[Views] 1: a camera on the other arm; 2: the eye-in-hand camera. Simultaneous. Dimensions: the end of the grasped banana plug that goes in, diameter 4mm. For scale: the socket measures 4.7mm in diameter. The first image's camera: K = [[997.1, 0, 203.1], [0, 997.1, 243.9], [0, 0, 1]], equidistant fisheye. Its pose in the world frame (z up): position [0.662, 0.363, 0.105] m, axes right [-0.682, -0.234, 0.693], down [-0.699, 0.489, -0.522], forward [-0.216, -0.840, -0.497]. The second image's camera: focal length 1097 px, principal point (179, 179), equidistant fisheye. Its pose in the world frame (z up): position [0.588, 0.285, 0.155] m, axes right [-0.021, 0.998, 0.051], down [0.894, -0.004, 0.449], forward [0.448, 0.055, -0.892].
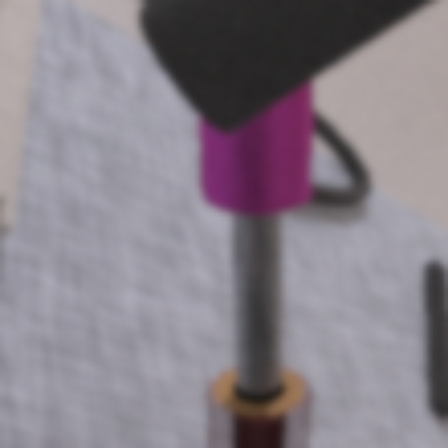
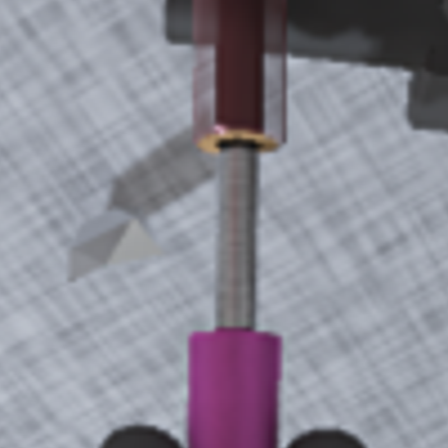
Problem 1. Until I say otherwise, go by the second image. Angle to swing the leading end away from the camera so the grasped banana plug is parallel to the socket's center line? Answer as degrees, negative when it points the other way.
0
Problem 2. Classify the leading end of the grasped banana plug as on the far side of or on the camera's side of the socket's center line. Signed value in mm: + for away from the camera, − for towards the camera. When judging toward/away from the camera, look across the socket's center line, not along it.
0.0
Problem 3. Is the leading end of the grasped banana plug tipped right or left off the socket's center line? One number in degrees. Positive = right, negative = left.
0
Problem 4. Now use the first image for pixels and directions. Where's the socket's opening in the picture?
(258, 389)
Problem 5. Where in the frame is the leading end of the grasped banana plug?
(258, 385)
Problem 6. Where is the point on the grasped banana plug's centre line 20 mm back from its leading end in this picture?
(256, 167)
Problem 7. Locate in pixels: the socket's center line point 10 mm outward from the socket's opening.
(257, 287)
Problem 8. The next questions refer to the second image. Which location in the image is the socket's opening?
(238, 144)
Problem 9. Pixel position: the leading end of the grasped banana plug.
(238, 148)
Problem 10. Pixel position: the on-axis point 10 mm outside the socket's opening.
(237, 246)
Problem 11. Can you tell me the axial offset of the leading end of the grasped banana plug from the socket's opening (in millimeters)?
0.4 mm
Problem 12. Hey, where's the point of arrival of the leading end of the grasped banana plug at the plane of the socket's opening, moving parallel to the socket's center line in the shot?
(238, 144)
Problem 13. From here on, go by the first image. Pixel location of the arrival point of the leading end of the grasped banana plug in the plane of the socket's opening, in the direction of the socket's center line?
(258, 389)
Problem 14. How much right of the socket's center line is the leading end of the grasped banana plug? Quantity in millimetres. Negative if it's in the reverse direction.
0.0
